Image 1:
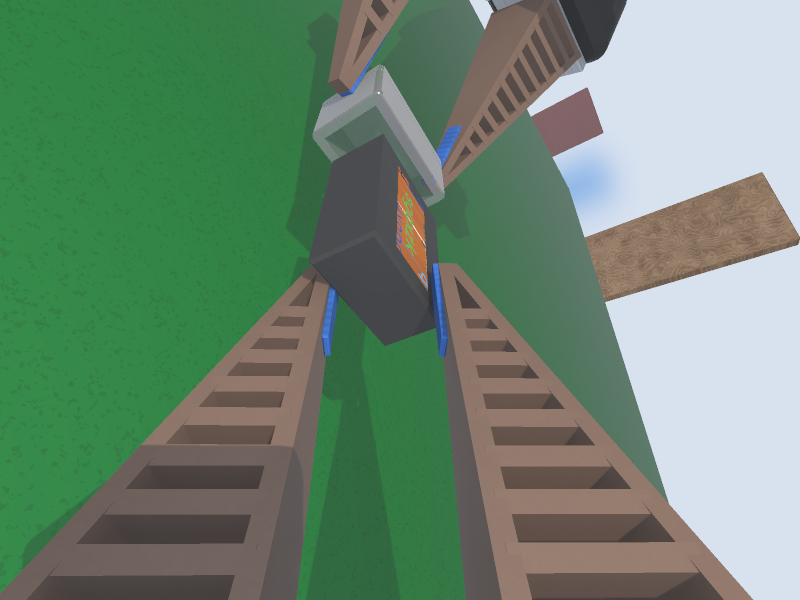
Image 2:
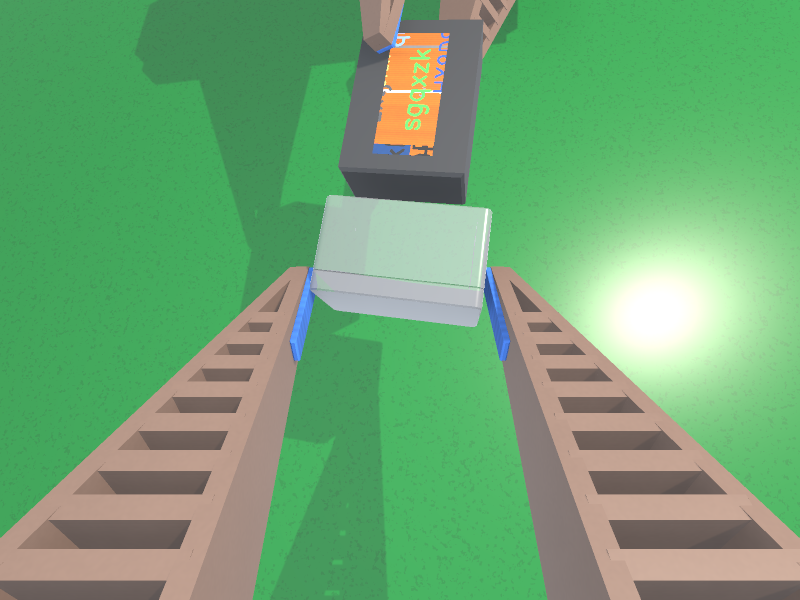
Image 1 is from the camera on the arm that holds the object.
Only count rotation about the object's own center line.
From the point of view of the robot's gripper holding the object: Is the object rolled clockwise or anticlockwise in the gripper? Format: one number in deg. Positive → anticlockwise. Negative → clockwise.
31.0

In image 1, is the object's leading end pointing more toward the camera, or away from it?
away

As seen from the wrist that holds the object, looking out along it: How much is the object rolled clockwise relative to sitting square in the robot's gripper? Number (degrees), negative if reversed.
-31.0
